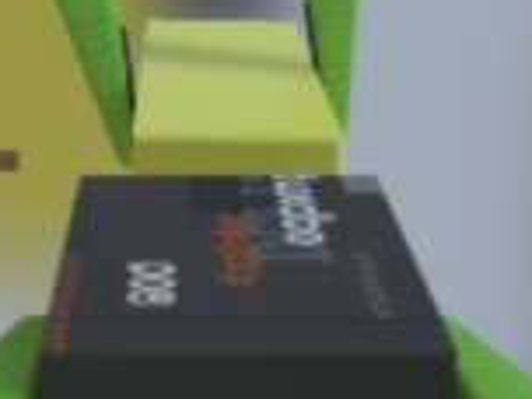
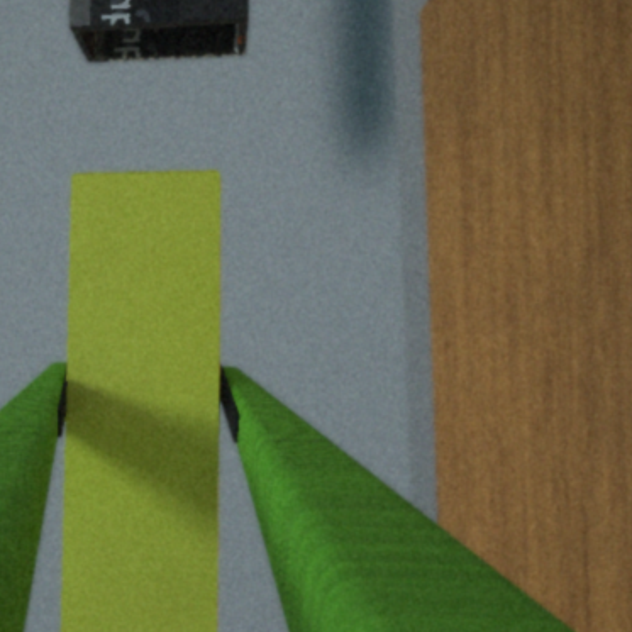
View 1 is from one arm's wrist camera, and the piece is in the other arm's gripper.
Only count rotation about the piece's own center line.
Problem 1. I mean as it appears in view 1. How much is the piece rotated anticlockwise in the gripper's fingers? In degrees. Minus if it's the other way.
-9
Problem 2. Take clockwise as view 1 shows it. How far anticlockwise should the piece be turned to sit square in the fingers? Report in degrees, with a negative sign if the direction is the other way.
+9
